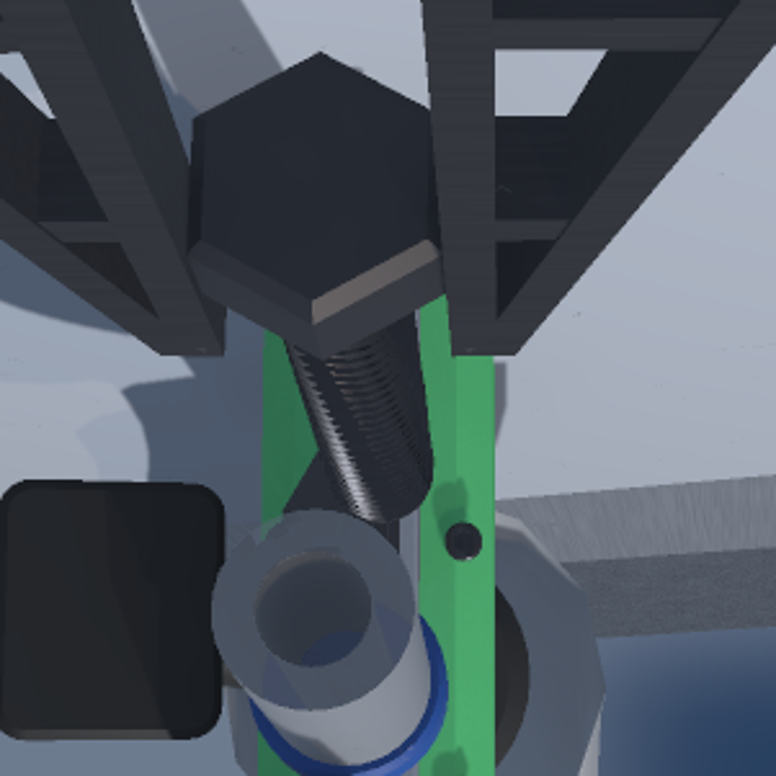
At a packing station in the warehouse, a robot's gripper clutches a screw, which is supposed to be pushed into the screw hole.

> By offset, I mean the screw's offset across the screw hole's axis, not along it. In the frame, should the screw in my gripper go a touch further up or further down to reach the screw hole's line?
down

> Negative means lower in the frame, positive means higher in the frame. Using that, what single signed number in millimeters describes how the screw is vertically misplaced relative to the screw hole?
+8.2 mm
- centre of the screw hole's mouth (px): [312, 608]
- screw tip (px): [382, 473]
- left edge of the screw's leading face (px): [330, 473]
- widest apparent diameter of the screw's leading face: 103 px
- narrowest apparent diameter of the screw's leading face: 98 px
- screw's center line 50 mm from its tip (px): [325, 222]
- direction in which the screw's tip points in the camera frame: [0.02, 0.29, 0.96]
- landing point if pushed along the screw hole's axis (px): [389, 506]
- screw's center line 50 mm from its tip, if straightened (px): [325, 222]
